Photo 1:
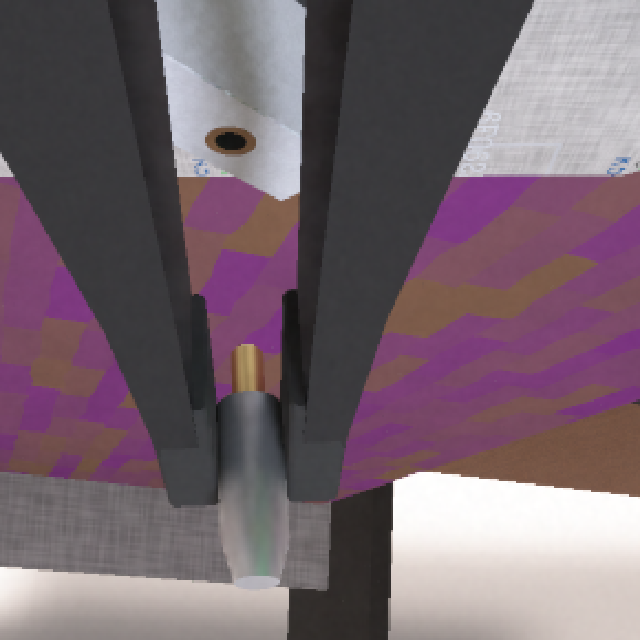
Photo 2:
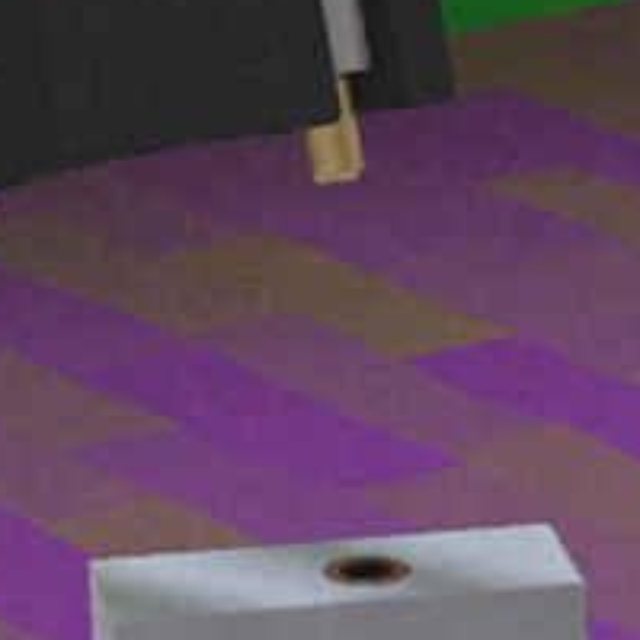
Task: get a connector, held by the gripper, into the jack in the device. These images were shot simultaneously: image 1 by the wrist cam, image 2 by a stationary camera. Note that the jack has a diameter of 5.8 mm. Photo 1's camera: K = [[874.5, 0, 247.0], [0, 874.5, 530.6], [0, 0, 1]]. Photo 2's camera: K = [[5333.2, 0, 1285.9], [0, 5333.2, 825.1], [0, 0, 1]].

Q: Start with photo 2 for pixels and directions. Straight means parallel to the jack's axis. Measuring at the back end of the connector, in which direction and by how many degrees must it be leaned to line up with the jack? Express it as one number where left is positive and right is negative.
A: -8°
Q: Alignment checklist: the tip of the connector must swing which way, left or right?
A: left
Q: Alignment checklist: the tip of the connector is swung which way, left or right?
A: right
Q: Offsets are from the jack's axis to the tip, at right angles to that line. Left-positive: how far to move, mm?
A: -1.3 mm
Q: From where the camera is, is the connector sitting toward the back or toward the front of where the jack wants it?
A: back
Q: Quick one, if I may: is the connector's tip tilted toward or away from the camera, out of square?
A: Toward
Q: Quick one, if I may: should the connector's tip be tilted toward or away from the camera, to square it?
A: Away
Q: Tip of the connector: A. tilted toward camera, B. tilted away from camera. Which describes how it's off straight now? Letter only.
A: A
